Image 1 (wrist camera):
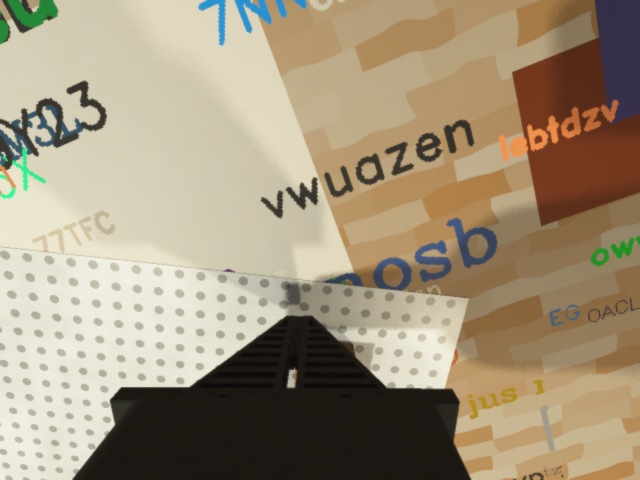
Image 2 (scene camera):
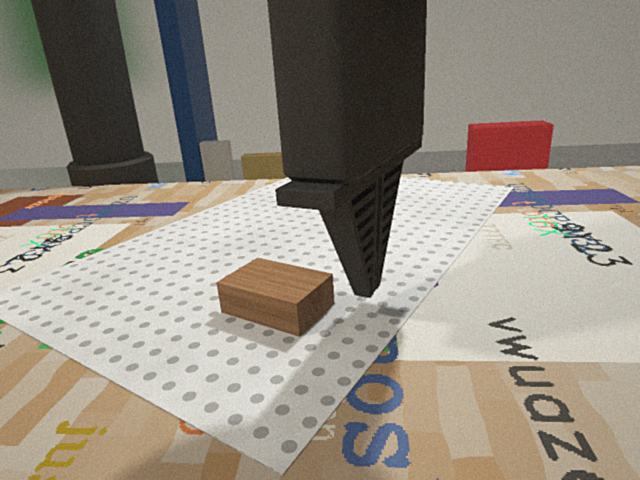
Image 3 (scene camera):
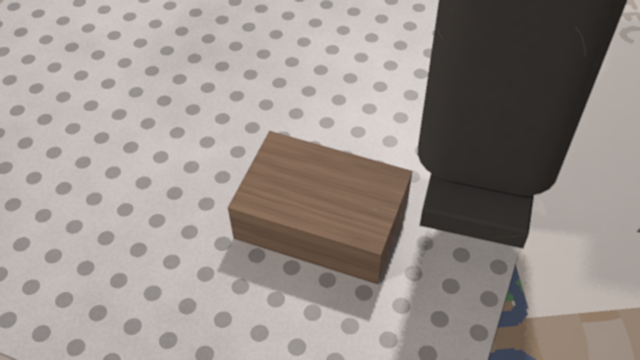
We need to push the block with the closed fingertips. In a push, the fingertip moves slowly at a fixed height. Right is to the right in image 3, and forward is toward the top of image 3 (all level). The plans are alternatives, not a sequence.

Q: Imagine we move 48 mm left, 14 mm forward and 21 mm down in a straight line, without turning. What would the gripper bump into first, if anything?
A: The block

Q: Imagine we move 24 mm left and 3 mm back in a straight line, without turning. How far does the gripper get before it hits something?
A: About 14 mm

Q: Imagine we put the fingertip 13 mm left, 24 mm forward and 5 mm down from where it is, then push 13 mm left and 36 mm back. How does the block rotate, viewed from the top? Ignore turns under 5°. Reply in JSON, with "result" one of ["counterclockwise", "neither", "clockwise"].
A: {"result": "clockwise"}
